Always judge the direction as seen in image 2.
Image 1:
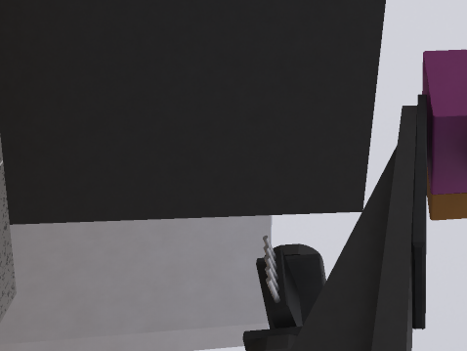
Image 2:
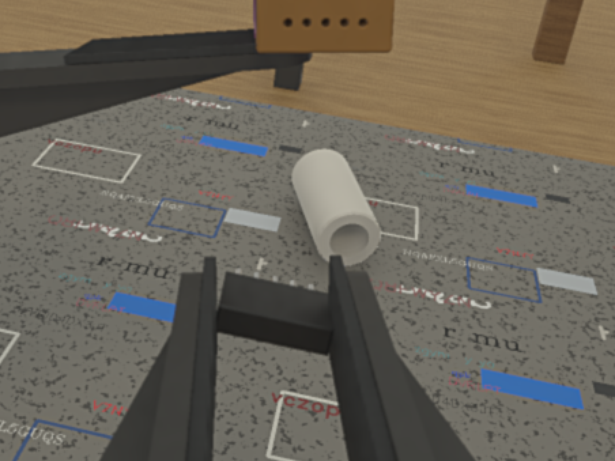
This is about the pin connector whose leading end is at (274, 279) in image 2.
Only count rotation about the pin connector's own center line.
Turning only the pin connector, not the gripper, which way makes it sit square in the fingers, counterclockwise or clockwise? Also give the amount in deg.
12.1° counterclockwise
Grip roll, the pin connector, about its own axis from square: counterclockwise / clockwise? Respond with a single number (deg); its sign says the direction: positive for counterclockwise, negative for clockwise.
-12.1
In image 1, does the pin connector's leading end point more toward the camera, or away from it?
Toward
